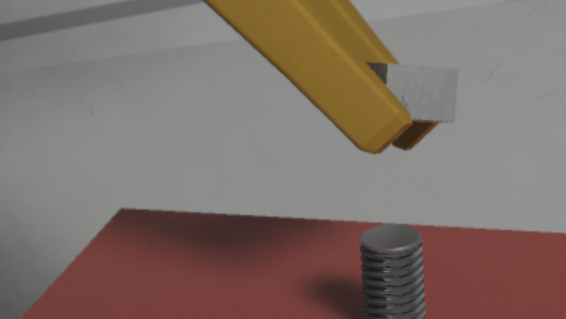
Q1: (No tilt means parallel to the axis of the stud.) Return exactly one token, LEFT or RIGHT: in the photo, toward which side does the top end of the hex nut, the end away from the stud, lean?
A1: RIGHT
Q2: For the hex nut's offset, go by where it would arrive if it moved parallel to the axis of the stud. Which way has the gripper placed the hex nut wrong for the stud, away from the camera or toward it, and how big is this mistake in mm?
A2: Away from the camera, 5.5 mm.
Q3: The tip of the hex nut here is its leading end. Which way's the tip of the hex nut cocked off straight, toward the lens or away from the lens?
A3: Toward
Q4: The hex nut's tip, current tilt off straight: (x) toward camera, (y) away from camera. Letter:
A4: x
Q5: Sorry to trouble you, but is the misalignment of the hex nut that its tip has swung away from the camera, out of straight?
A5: No
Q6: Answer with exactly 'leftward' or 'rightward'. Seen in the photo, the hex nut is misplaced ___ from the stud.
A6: rightward
